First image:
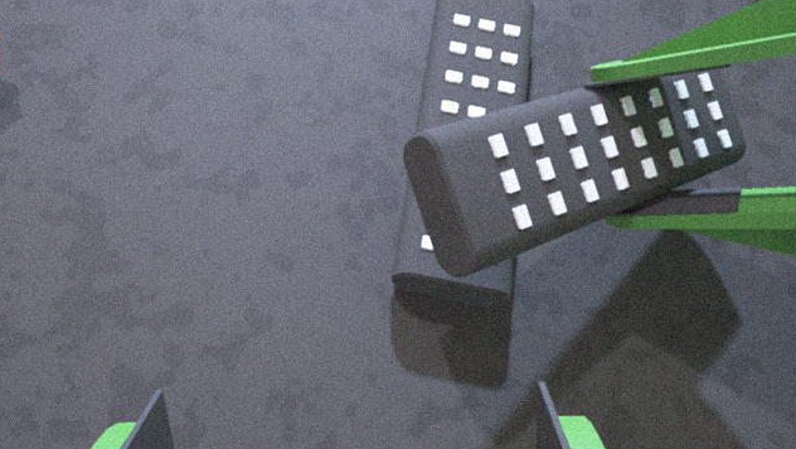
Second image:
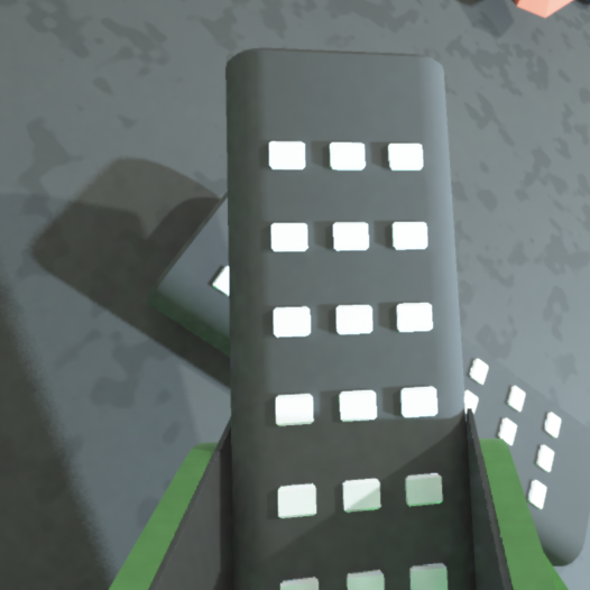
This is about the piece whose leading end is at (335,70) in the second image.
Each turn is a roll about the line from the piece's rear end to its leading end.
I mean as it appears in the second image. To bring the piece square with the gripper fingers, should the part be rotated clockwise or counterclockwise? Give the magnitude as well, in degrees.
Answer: counterclockwise, 15.1 degrees
